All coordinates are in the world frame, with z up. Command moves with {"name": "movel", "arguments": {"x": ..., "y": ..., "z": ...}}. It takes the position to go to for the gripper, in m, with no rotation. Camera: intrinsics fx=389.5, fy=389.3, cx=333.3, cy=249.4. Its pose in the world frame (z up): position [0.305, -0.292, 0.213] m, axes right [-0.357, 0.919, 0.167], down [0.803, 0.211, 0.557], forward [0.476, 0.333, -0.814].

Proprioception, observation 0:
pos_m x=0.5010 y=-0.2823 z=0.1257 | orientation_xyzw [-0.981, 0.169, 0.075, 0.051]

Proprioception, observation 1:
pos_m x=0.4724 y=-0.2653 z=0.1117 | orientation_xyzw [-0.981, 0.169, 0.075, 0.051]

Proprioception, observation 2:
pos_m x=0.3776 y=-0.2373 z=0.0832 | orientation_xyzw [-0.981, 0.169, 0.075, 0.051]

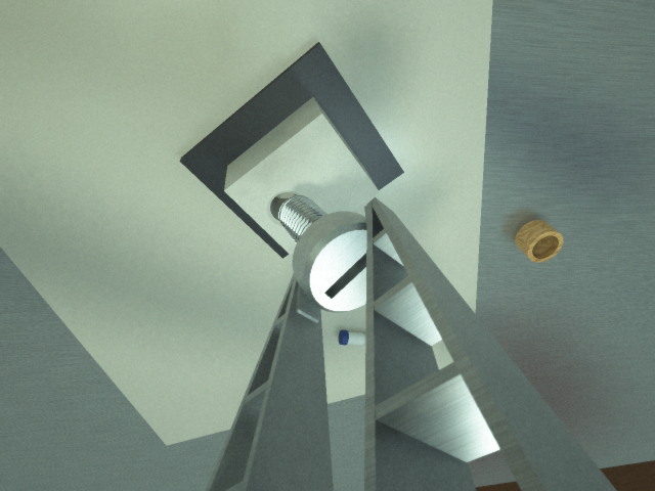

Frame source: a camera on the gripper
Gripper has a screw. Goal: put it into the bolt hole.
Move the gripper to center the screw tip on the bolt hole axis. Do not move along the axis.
{"name": "movel", "arguments": {"x": 0.3934, "y": -0.2348, "z": 0.0832}}
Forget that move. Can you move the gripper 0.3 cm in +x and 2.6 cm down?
{"name": "movel", "arguments": {"x": 0.3806, "y": -0.2373, "z": 0.0572}}
